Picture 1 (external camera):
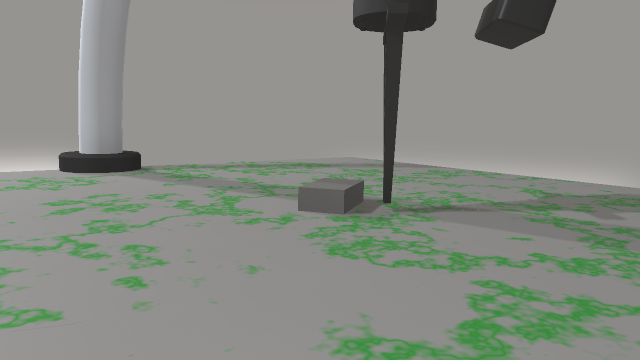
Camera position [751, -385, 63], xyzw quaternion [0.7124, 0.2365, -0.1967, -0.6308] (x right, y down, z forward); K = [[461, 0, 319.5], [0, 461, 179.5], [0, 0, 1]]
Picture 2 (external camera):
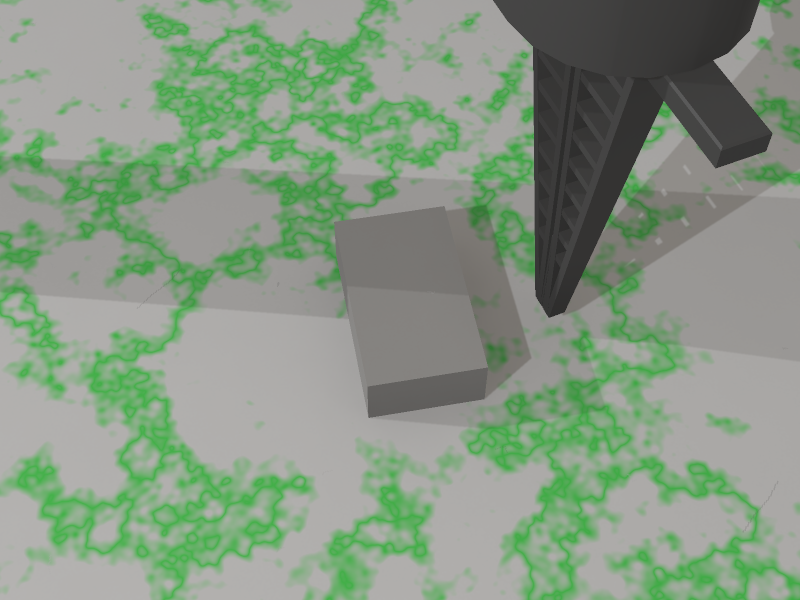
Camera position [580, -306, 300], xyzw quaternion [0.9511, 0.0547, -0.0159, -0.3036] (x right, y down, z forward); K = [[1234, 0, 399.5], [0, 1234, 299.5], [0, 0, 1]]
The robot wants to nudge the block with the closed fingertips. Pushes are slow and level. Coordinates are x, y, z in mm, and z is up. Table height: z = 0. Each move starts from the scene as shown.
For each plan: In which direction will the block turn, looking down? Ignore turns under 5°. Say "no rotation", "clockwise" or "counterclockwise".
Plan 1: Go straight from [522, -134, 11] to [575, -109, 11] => counterclockwise
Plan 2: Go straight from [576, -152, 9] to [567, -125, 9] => no rotation
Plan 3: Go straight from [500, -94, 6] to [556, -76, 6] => clockwise
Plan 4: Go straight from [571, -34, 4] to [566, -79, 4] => no rotation
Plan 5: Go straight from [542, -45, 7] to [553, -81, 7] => no rotation
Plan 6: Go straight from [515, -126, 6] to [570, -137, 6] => counterclockwise
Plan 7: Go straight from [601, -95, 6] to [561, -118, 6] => clockwise
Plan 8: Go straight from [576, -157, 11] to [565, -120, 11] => no rotation
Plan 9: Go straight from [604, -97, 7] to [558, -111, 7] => clockwise
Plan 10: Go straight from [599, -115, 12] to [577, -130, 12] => clockwise
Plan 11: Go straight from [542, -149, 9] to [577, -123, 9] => counterclockwise
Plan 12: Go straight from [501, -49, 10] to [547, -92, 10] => no rotation
